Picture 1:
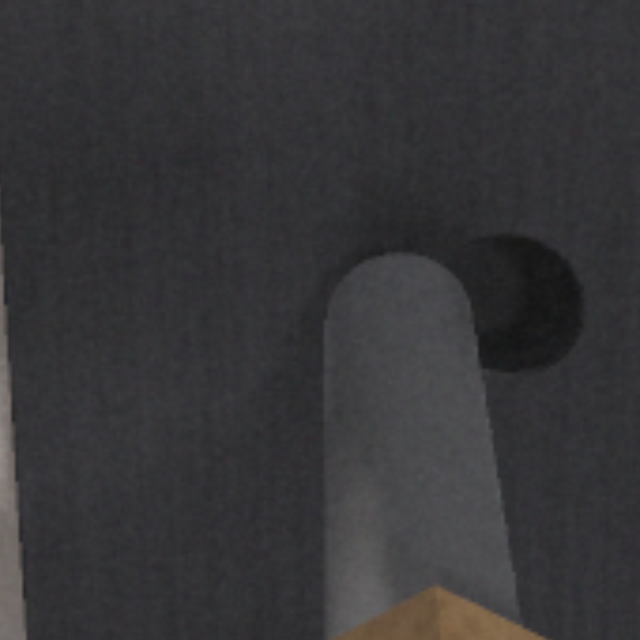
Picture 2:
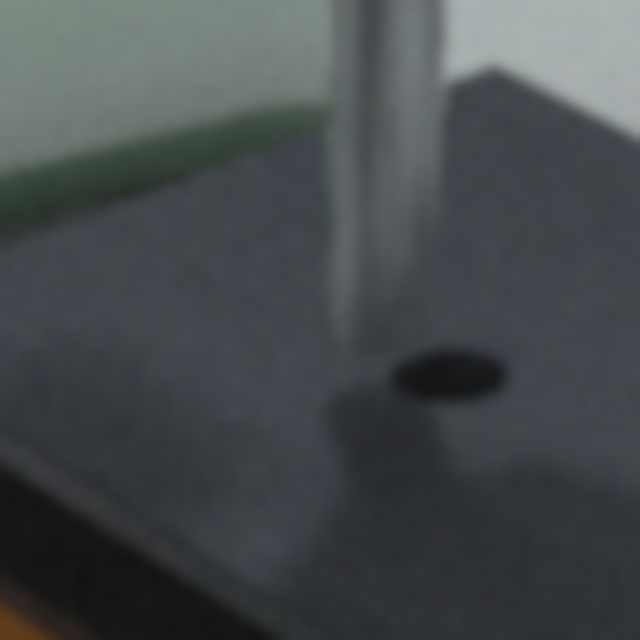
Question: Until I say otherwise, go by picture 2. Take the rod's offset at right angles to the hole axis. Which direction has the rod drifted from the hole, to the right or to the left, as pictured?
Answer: It has drifted to the left.
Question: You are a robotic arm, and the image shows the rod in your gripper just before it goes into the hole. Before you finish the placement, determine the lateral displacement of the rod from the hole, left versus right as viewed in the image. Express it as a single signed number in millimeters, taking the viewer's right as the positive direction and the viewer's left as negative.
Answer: -7.9 mm
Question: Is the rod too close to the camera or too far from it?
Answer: Too close
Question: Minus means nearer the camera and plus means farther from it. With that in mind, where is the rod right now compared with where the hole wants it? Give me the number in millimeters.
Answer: -4.0 mm
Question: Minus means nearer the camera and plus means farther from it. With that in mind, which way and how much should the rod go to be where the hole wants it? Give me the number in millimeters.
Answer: +4.0 mm
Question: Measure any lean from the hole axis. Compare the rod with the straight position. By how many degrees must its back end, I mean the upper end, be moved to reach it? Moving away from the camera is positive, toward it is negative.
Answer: -3°
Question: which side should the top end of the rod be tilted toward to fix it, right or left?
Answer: left
